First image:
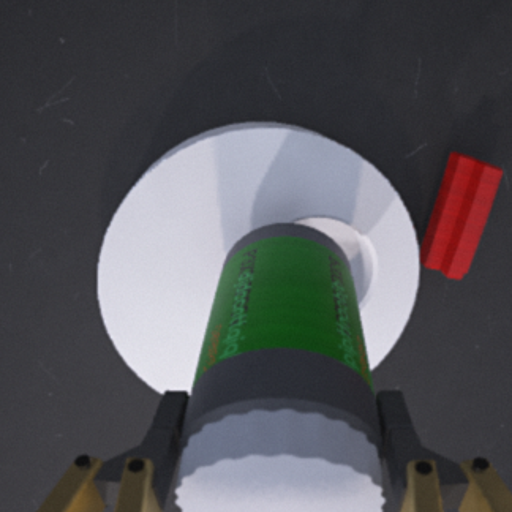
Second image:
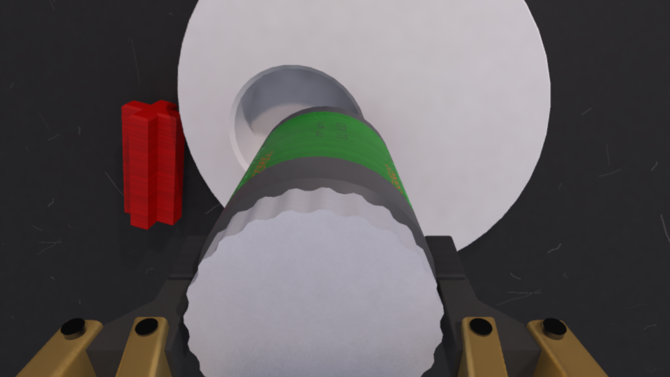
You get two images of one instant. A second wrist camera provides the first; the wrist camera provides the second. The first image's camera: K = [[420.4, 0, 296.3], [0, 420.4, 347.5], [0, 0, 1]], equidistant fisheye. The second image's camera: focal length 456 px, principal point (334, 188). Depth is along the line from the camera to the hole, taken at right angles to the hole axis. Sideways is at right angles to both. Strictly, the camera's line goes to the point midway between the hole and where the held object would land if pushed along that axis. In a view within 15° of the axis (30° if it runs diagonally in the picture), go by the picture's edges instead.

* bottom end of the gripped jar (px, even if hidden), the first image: (286, 279)
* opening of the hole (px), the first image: (314, 278)
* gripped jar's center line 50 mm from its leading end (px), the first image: (284, 360)
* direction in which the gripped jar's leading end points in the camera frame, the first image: [0.00, -0.67, 0.74]
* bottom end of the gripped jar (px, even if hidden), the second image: (324, 171)
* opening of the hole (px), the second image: (296, 137)
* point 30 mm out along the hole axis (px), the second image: (277, 163)
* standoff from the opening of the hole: 16 mm
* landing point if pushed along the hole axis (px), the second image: (331, 157)
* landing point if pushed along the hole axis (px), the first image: (281, 264)
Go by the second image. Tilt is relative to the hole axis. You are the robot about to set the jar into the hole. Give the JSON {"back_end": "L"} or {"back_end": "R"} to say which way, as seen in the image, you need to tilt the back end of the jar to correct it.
{"back_end": "L"}
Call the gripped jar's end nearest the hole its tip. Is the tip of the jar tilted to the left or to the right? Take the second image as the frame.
The tip is tilted to the left.
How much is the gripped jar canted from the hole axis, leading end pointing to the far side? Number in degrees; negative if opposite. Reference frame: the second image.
+11
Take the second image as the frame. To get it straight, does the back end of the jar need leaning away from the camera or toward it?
Away from the camera
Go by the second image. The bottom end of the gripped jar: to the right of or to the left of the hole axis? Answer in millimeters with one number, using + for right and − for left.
+18
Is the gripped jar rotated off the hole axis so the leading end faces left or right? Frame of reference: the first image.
right
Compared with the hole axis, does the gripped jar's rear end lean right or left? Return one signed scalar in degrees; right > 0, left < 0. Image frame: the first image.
-12
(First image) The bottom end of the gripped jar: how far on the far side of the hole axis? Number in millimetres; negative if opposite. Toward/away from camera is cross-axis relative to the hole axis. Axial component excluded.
-14
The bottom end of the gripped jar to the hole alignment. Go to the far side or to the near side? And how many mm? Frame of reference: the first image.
far side, 14 mm
